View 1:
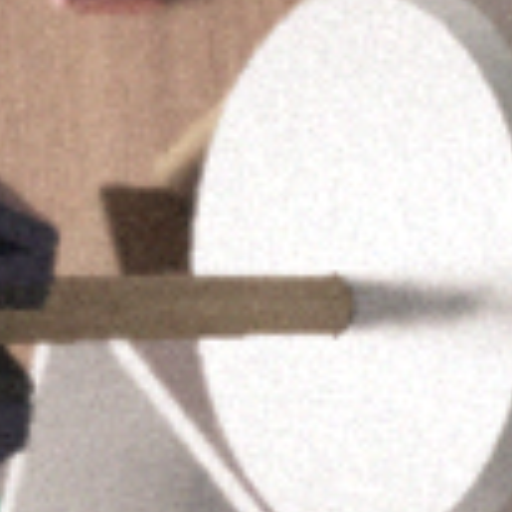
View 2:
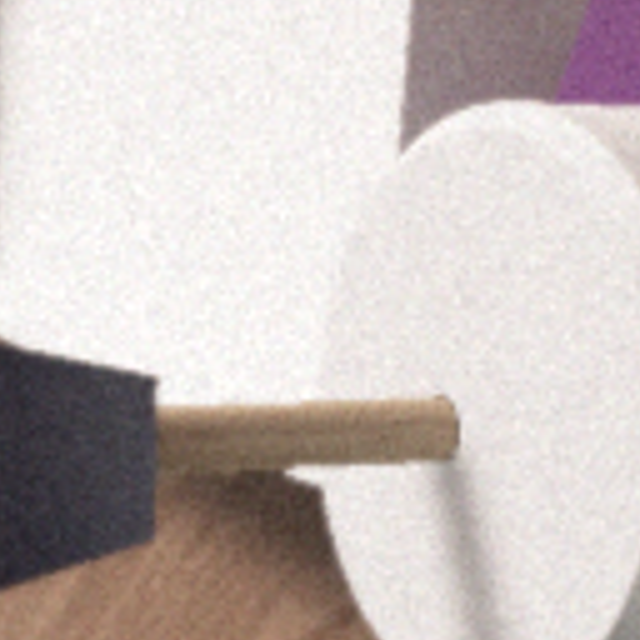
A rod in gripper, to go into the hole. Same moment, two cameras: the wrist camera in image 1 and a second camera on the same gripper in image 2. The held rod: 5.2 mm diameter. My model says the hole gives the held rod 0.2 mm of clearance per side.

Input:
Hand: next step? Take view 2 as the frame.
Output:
It's lined up and straight, so guide it straight in.
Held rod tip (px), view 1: [332, 304]
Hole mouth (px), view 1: [334, 304]
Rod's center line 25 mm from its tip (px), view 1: [54, 309]
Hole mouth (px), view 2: [440, 429]
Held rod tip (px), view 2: [439, 429]
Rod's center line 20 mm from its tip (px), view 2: [213, 438]
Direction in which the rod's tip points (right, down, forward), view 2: [0.94, -0.03, 0.33]
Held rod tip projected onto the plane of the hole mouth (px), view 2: [440, 429]
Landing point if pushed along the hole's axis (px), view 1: [334, 304]

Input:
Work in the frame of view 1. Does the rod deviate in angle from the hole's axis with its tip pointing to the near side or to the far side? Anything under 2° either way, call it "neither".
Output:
neither
